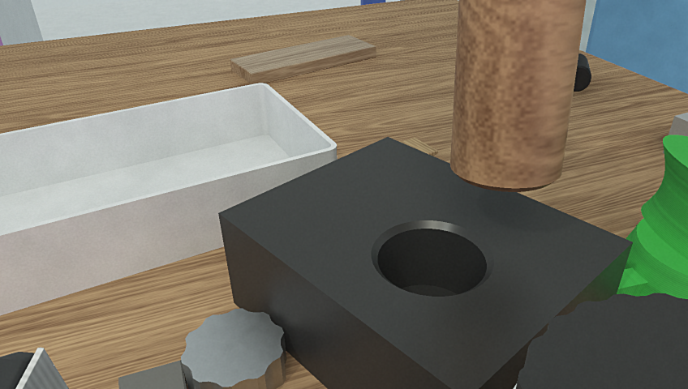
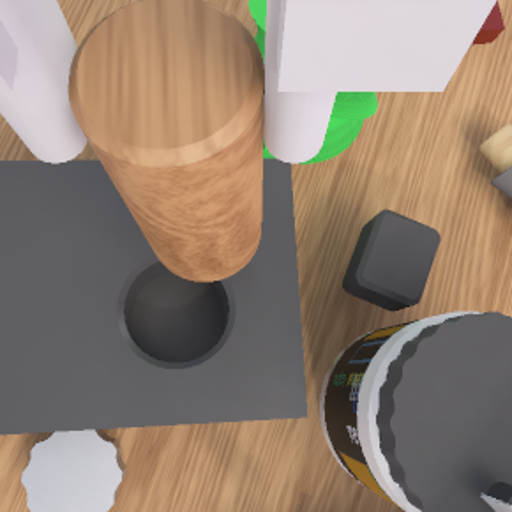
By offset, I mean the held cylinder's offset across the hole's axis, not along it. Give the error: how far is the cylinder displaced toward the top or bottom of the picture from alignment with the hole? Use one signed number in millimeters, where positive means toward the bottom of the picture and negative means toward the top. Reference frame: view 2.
-20 mm
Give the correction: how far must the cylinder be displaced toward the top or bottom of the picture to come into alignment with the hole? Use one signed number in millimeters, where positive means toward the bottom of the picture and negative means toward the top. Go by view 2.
+20 mm
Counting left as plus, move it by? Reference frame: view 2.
8 mm
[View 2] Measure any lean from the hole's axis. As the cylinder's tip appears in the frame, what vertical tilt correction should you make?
Tip tilted up
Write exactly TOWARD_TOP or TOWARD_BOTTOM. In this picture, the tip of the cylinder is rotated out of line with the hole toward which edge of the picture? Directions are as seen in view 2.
TOWARD_BOTTOM
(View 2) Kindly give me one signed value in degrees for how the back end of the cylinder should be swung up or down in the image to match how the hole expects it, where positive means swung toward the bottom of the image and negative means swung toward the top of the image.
+5°
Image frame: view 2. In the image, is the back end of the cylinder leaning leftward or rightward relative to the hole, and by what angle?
Leftward, 6°
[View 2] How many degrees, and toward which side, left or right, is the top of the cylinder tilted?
6 degrees, left
